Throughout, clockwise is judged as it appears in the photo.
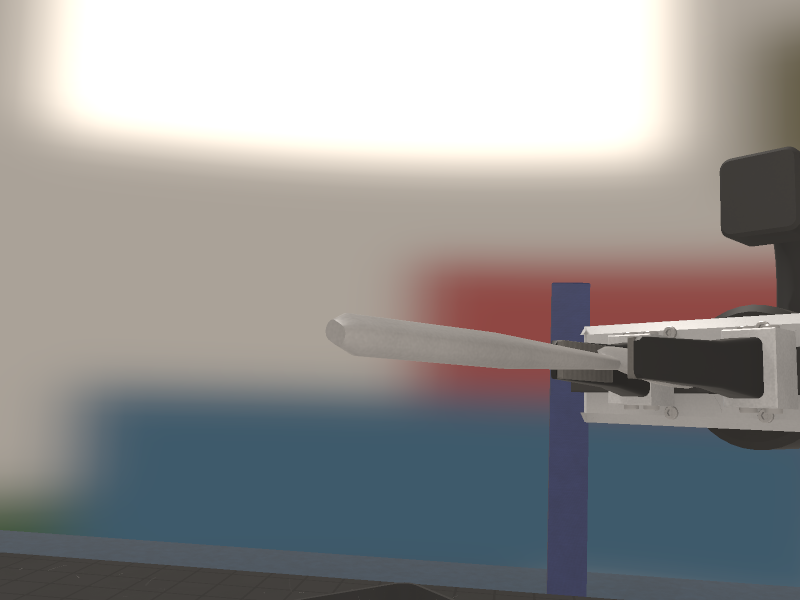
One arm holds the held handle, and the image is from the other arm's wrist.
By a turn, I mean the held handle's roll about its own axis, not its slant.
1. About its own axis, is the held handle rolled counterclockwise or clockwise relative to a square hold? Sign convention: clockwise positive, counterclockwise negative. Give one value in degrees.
+25.8
